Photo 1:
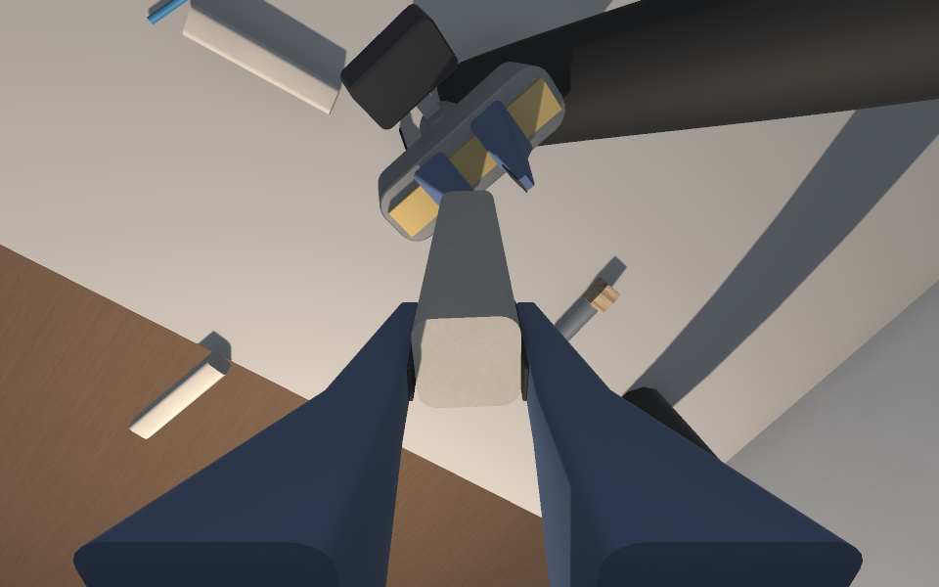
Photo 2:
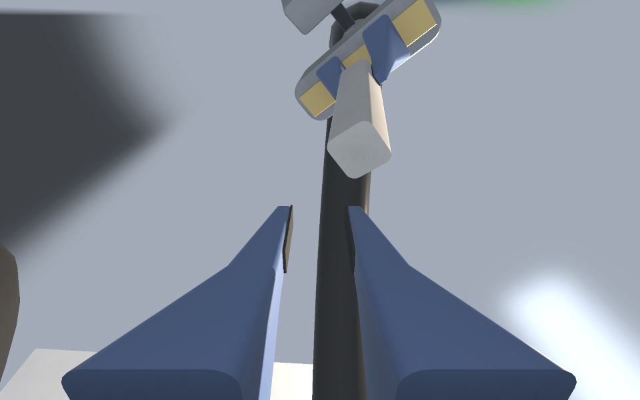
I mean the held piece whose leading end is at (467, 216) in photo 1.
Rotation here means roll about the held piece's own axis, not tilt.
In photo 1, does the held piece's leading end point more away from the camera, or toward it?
away
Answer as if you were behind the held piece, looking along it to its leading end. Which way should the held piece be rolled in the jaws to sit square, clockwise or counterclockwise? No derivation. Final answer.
clockwise
